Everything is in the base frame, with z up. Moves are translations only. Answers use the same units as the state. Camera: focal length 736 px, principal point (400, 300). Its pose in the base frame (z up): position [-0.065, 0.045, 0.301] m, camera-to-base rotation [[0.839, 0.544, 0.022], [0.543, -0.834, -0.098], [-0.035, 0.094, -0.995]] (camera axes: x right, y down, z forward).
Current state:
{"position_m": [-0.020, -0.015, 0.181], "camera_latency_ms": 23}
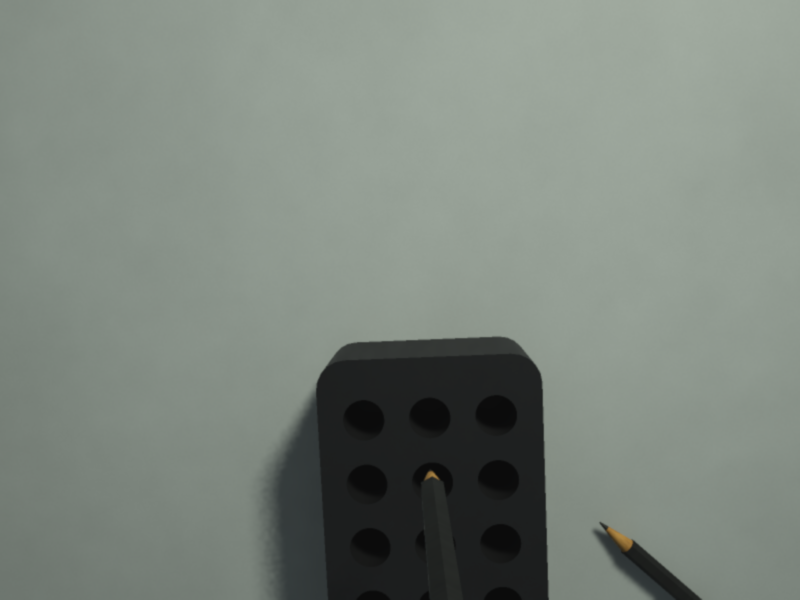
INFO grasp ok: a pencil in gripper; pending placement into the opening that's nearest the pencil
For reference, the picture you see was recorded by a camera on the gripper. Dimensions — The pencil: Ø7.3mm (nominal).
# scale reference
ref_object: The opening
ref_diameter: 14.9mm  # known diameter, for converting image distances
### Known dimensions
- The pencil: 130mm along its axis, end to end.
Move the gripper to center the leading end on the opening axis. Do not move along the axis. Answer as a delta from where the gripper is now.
[-0.003, 0.005, 0.000]
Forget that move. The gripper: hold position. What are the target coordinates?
[-0.020, -0.015, 0.181]
